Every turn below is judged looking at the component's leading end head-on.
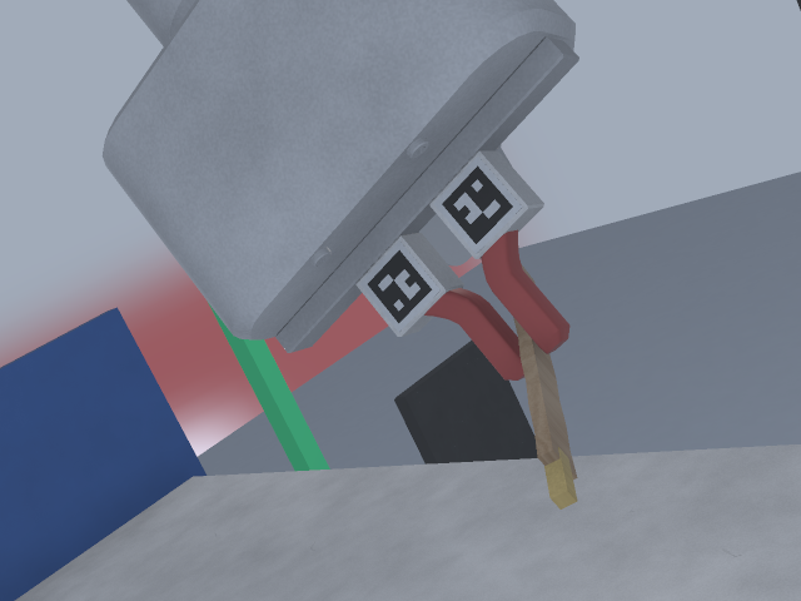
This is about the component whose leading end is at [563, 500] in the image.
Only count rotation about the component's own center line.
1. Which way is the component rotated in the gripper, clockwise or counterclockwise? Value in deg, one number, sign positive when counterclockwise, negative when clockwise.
-15.7
